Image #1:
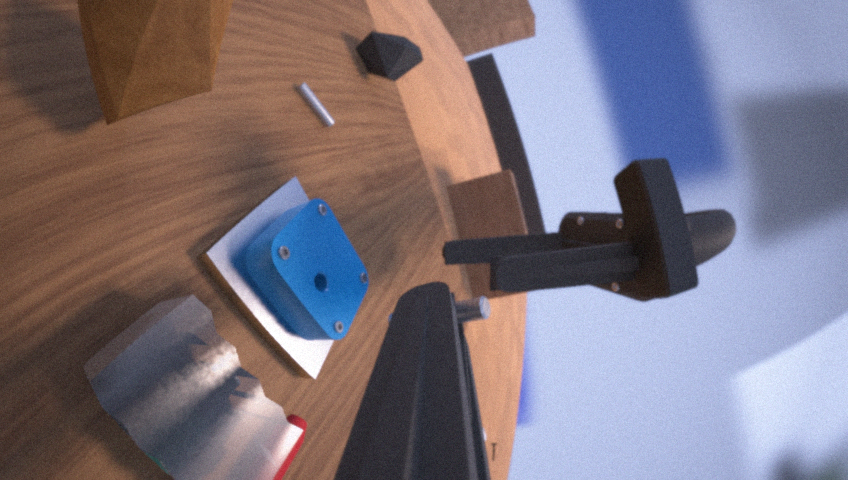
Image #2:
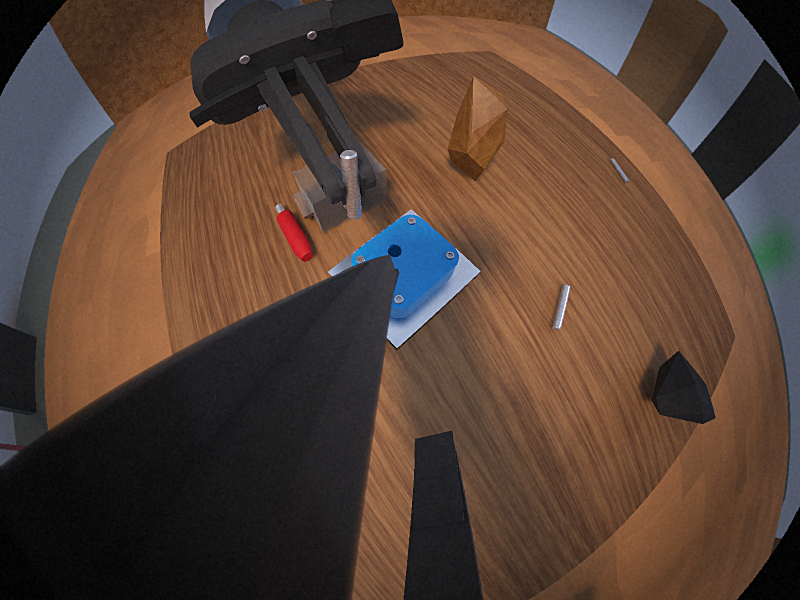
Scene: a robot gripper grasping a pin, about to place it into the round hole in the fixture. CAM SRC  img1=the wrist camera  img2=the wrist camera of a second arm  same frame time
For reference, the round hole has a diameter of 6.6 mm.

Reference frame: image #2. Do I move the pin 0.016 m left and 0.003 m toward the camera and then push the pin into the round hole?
Not yet. That move goes the wrong way. Swing the pin's rear end 3° left and 10° toward the camera, pivoting on its tip. Shift the pin 0.016 m right and 0.003 m toward the camera. Then slide it straight in.

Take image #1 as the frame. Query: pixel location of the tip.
(393, 322)

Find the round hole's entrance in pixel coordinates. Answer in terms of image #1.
(321, 282)

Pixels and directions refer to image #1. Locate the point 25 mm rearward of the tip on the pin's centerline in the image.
(469, 310)

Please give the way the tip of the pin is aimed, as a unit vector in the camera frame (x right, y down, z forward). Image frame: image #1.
[-0.82, 0.26, 0.51]

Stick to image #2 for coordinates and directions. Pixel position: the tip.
(354, 215)

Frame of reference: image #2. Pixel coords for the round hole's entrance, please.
(394, 250)

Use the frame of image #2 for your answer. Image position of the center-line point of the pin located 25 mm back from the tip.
(349, 164)

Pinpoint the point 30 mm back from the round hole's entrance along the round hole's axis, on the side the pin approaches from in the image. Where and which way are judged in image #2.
(394, 212)

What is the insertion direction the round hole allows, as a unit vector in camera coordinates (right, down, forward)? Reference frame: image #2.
[-0.01, 0.32, 0.95]

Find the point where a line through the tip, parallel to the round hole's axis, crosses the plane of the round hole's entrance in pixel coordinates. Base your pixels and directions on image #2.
(362, 248)

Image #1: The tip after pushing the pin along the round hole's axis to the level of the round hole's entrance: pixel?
(325, 328)
